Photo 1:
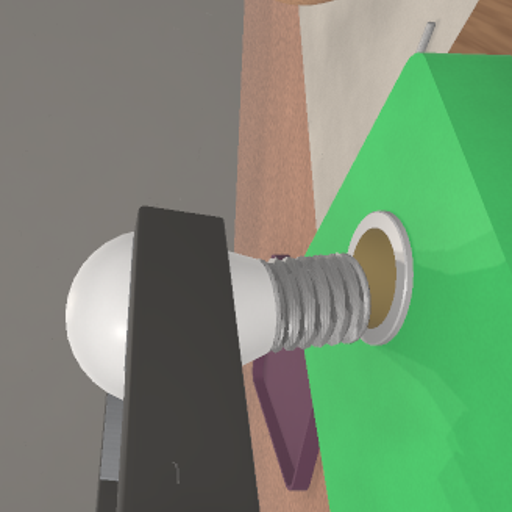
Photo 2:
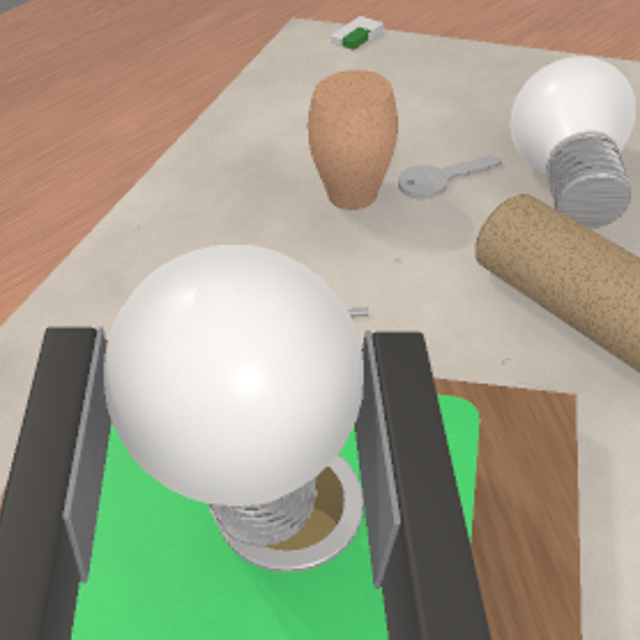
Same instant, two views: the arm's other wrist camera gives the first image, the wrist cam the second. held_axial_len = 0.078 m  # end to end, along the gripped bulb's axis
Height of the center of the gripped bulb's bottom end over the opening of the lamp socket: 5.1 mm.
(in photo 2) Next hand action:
Swing the gripped bulb's back end 7.9 degrees away from the camera, pivoting on its leading end. Move the gripped bulb 6 mm right and 1 mm away from the camera. Then guide it straight in.
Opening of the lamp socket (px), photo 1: (370, 278)
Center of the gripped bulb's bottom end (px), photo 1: (347, 297)
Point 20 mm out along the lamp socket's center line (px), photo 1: (298, 277)
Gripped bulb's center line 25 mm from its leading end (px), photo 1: (261, 306)
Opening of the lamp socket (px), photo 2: (287, 499)
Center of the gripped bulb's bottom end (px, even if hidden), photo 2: (262, 496)
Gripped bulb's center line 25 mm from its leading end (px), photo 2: (251, 449)
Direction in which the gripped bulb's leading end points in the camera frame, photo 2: [0.14, 0.54, 0.83]
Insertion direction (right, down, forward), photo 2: [0.13, 0.65, 0.75]
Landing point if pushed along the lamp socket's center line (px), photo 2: (264, 507)
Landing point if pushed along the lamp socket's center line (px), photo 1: (365, 298)
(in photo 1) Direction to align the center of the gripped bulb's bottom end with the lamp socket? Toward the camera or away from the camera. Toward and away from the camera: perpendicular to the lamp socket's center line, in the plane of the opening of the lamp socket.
Toward
